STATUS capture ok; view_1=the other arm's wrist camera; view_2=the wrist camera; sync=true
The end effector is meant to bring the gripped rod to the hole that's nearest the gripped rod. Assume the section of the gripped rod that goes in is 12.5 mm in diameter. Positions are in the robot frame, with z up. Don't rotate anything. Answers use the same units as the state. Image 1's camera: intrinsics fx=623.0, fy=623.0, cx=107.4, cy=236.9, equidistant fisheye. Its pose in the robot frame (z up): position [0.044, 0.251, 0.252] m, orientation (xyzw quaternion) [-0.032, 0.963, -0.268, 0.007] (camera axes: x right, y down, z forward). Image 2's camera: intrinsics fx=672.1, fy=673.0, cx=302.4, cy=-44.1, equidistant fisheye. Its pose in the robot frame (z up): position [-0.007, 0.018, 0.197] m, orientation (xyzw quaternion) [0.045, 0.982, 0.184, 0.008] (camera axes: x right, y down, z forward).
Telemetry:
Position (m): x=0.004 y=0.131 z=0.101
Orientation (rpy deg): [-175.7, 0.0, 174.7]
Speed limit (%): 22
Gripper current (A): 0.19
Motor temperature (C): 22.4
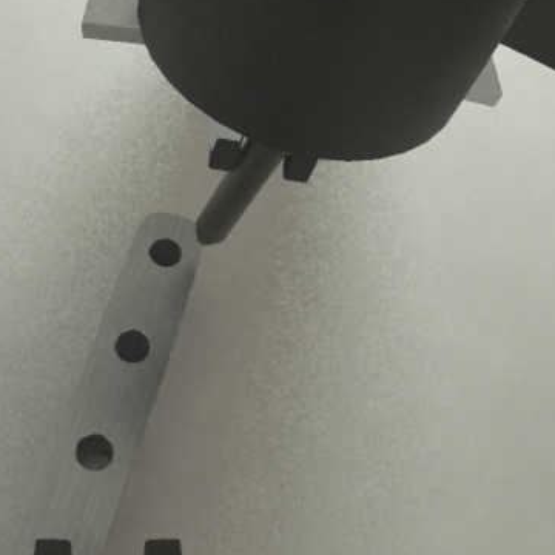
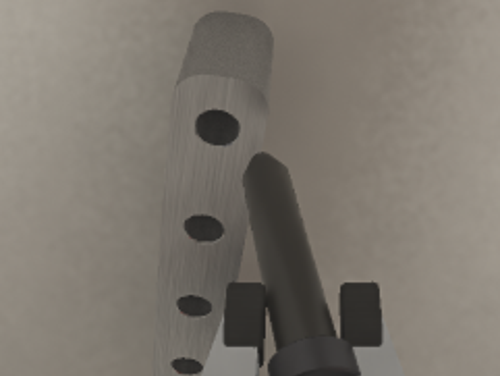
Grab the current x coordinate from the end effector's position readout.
0.004
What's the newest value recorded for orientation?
[-175.7, 0.0, 174.7]
